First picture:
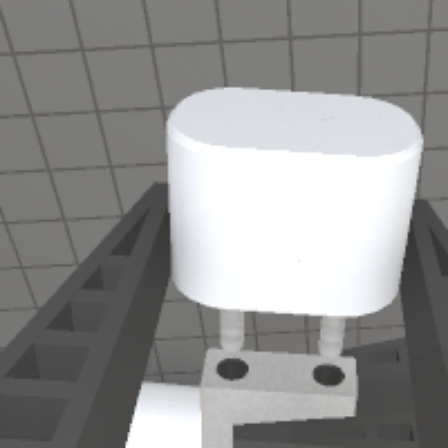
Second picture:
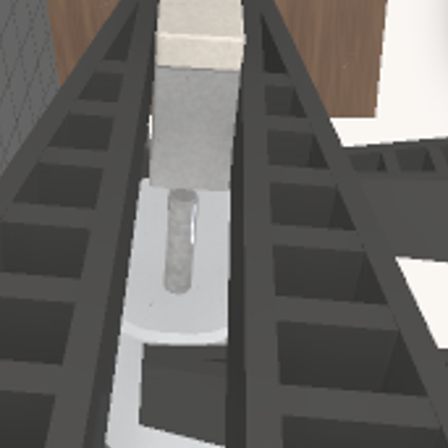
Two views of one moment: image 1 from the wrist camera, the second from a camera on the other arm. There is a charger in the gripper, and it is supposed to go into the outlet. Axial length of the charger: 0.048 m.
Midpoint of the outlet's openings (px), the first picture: [280, 371]
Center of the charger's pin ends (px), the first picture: [281, 349]
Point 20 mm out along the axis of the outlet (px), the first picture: [285, 290]
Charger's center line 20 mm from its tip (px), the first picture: [286, 264]
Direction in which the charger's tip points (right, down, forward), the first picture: [-0.06, 0.83, 0.55]
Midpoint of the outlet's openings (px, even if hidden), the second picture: [190, 128]
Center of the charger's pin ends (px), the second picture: [185, 157]
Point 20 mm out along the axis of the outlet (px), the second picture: [182, 229]
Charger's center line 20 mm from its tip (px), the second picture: [178, 254]
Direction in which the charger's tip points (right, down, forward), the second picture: [0.06, -0.88, -0.47]
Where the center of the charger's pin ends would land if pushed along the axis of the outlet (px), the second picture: [187, 127]
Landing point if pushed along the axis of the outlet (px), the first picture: [279, 370]
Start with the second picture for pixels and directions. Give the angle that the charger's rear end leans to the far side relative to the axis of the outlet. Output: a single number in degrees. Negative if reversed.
0
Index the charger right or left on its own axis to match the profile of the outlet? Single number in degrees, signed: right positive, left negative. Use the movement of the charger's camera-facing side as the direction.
0
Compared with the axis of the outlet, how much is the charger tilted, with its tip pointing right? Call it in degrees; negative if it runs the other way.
0
